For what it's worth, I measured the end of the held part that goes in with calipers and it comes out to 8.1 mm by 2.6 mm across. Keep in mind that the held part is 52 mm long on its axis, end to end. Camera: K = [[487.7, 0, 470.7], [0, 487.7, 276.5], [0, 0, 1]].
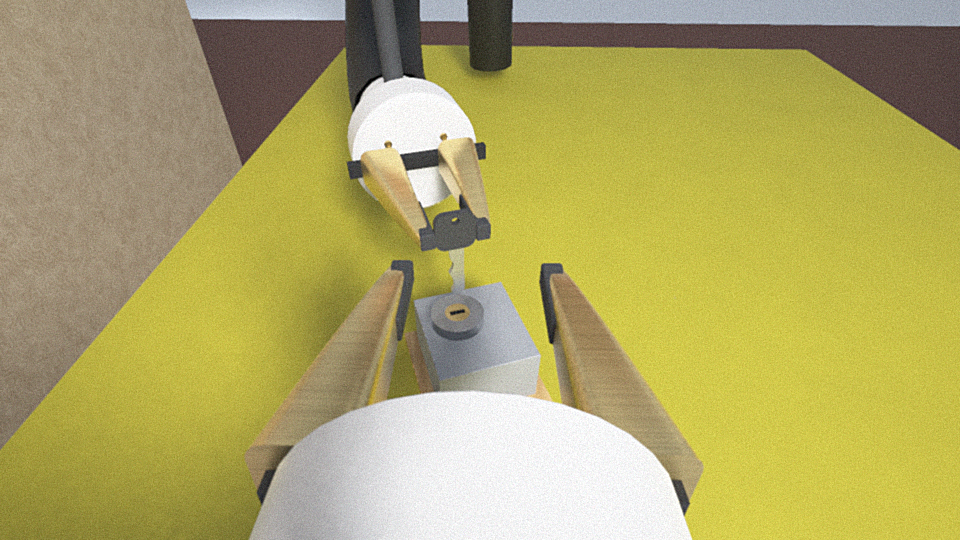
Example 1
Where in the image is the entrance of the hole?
[457, 312]
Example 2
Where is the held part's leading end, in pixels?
[456, 292]
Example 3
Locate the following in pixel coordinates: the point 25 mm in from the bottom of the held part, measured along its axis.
[455, 256]
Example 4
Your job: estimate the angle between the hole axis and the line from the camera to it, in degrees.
45.1 deg
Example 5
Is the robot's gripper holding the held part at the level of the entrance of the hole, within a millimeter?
No
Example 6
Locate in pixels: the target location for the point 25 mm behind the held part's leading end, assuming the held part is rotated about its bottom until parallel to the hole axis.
[455, 256]
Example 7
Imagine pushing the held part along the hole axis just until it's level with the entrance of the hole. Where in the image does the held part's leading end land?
[457, 312]
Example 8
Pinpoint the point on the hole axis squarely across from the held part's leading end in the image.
[456, 292]
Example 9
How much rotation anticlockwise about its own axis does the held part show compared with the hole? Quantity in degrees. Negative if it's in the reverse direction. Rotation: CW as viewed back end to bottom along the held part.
0.0
